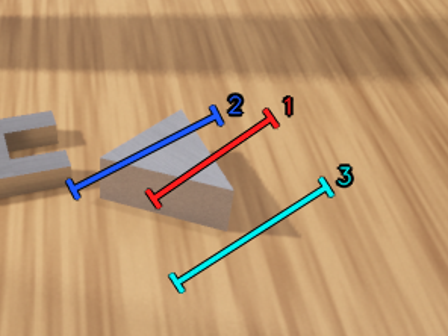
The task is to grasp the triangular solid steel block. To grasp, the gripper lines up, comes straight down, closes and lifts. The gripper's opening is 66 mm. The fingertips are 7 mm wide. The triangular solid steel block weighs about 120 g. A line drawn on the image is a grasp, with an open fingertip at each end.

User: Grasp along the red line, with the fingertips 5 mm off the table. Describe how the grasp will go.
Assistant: A finger hits the triangular solid steel block on the way in.
